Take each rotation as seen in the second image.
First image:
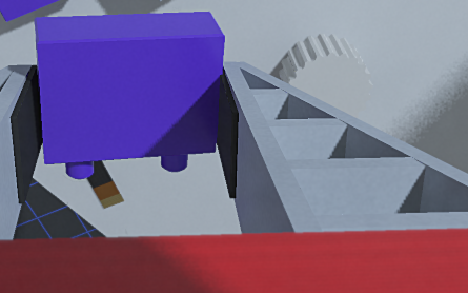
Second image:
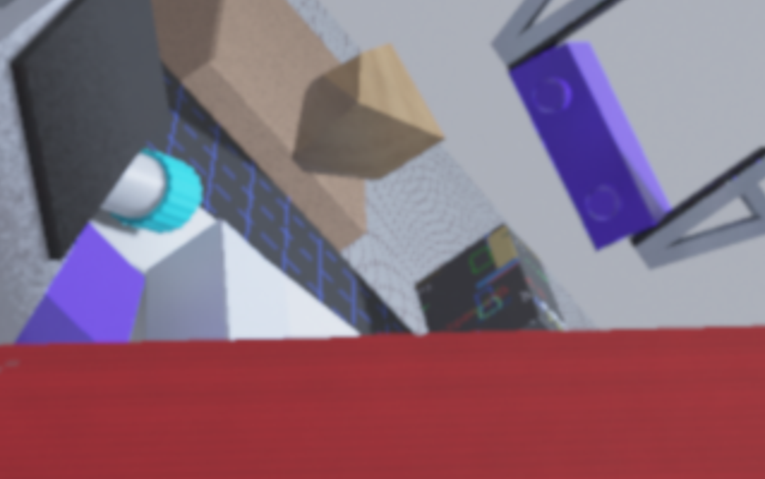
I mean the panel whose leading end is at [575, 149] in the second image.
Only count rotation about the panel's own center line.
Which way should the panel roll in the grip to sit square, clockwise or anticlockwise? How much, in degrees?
9 degrees anticlockwise
